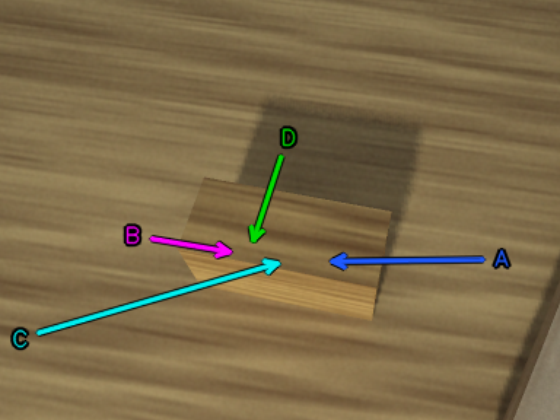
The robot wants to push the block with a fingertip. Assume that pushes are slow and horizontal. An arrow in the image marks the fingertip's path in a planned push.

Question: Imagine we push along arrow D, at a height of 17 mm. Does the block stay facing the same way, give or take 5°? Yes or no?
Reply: No
